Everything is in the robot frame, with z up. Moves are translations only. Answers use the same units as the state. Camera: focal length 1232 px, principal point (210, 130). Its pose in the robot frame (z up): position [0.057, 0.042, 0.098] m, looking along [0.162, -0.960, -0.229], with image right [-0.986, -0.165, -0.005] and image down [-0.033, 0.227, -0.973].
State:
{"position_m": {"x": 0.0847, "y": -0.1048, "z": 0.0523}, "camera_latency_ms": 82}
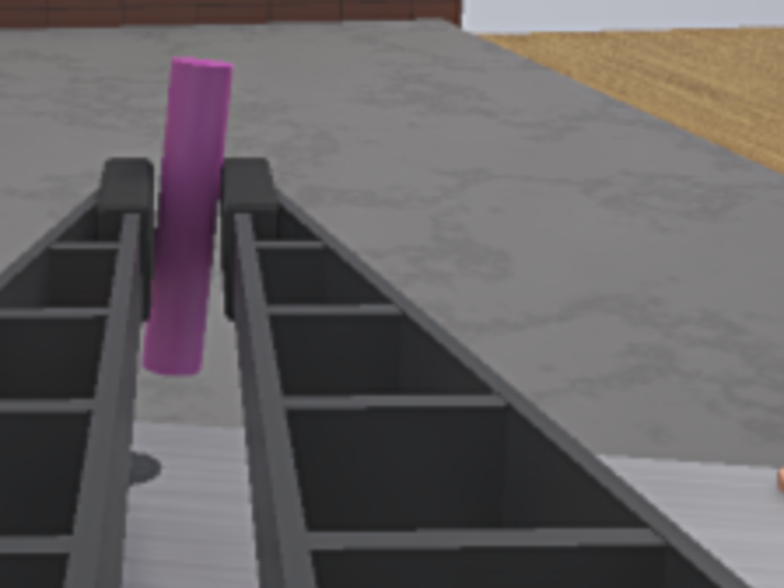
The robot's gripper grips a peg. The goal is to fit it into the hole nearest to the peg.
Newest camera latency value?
82 ms
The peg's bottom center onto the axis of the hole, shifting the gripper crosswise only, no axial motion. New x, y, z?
{"x": 0.0913, "y": -0.1073, "z": 0.0523}
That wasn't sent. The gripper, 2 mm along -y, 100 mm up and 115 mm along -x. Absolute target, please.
{"x": -0.0303, "y": -0.1068, "z": 0.1523}
